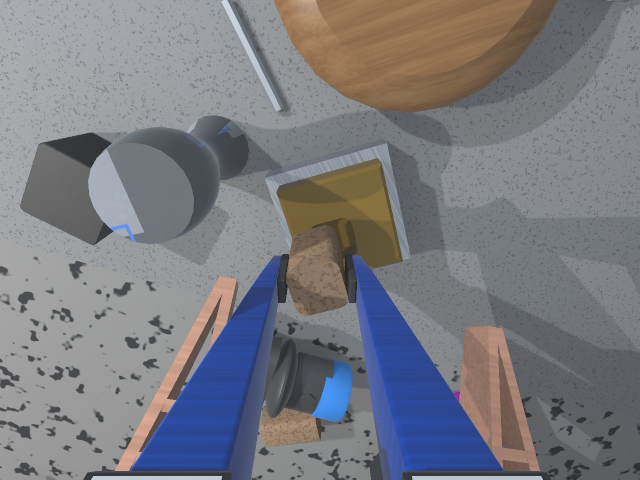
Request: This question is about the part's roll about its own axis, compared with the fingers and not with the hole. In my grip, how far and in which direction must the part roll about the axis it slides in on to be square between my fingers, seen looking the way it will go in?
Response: 16° clockwise
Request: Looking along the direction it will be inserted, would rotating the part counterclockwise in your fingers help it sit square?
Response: No
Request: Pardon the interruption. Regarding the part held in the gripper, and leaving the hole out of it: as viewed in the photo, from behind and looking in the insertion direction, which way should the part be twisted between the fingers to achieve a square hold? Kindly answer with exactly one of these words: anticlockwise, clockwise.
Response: clockwise
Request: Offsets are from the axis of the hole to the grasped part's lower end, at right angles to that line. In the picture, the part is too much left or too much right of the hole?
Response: Too much left
